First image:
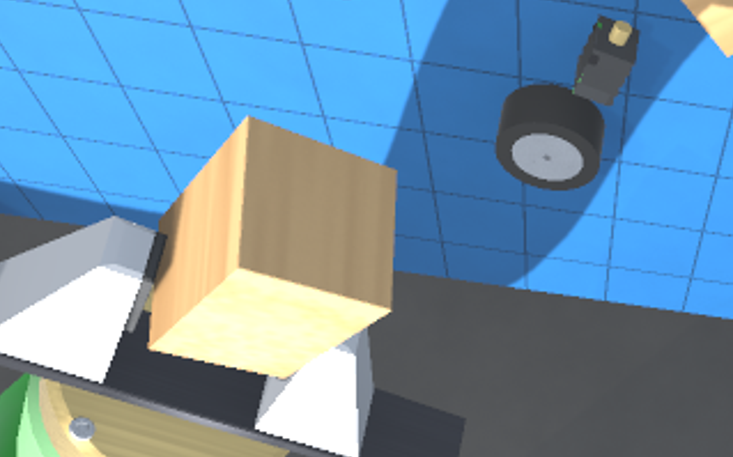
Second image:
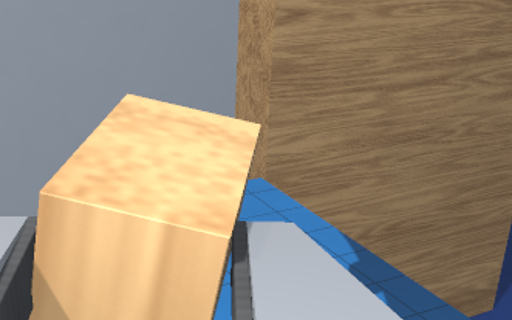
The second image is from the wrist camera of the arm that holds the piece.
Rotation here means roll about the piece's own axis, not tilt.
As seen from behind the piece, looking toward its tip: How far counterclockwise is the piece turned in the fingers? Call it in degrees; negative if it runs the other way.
-10
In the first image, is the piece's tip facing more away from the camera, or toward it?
Toward
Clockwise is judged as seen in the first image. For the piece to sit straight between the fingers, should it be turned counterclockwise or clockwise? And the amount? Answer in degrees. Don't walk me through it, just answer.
Clockwise, 10 degrees
